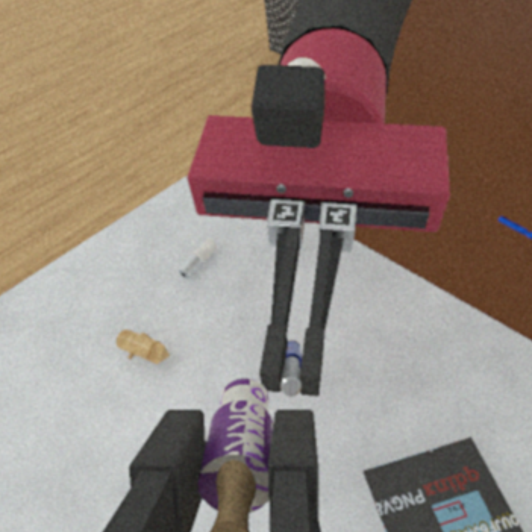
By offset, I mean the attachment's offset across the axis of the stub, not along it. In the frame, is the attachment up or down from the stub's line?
It's up from the line in the frame.

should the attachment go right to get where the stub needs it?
yes

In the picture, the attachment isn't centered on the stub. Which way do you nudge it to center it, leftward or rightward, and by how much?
Rightward, 11.7 mm

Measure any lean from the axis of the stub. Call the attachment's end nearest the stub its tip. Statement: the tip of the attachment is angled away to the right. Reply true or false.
false

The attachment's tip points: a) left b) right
a

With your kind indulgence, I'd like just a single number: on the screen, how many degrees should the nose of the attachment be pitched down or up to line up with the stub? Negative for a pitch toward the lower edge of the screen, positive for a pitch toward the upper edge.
-19.0°
